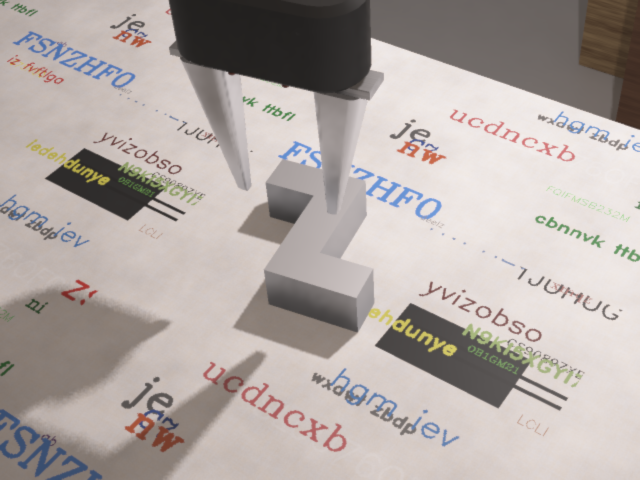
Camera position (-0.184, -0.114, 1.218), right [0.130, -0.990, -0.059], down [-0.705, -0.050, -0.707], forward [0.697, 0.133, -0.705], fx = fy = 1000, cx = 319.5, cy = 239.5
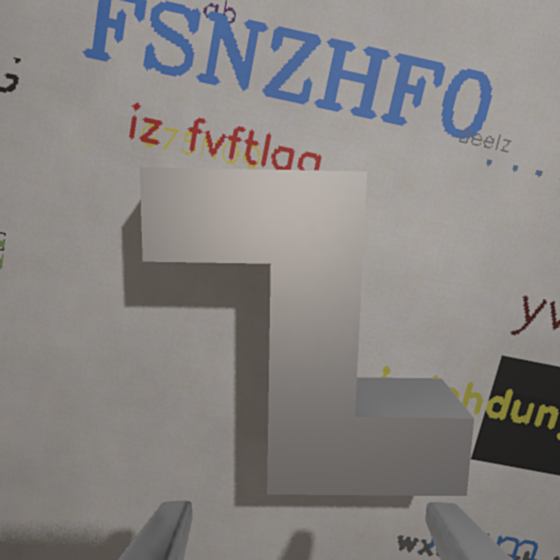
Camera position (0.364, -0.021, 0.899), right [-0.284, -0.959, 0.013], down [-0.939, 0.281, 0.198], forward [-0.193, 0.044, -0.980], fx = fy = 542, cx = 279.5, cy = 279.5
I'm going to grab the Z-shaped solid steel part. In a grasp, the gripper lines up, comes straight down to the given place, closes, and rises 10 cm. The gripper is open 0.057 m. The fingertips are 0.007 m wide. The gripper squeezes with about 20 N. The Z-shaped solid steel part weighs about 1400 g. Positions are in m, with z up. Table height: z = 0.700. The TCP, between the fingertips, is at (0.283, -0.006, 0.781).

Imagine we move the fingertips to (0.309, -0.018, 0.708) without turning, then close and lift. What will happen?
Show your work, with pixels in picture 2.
Open fingertips: (231, 318) and (387, 320)
Their height above the table: 0.008 m
Way in: clear.
The fingers overlap it by 0.027 m from their tips.
Width at the pads: 0.027 m
Once gripped, the pads press on it head-on.
Weight: about 1400 g
Center of mass: (310, 327), 0.001 m horizontally from the middle of where it's gripped
The pads can hold that.
Answer: It's held firmly, and lifts cleanly.

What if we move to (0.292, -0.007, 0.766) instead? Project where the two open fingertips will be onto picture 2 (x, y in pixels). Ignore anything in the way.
(193, 450) and (406, 451)

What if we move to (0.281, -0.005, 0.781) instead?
(190, 521) and (423, 522)

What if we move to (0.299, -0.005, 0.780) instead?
(167, 453) and (404, 455)

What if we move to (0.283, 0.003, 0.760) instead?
(173, 474) and (375, 475)
